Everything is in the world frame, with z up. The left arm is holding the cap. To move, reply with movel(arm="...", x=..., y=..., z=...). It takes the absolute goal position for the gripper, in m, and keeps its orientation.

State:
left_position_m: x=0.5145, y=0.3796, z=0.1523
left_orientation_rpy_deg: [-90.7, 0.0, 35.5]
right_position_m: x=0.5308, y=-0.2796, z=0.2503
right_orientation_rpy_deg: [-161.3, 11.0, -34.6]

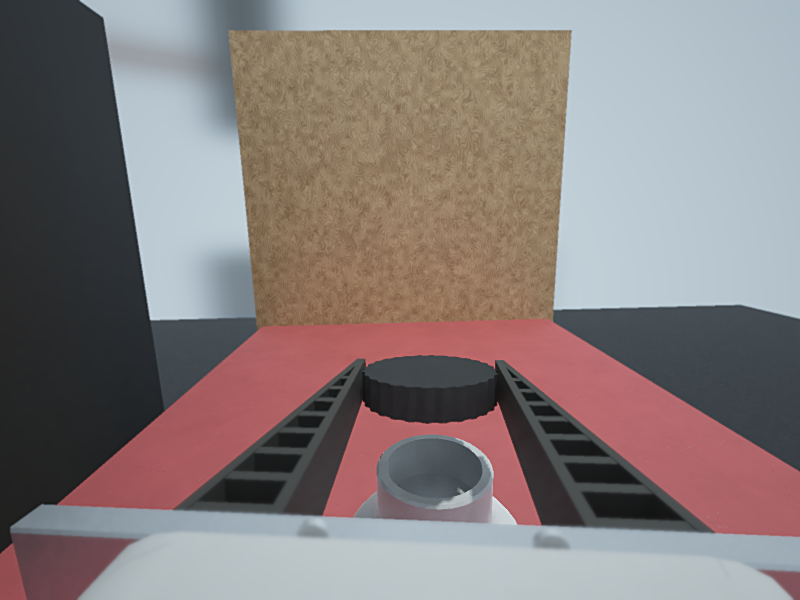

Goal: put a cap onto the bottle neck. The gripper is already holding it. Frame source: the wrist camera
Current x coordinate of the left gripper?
0.5145 m
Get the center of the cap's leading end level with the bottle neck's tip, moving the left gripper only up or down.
movel(arm="left", x=0.5145, y=0.3796, z=0.1271)
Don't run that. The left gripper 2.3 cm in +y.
movel(arm="left", x=0.5145, y=0.4026, z=0.1523)
